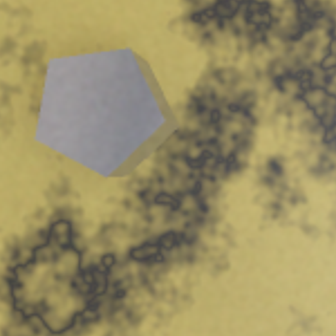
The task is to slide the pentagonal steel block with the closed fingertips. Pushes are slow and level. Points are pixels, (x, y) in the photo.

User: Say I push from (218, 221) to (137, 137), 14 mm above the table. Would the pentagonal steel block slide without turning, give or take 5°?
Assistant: Yes
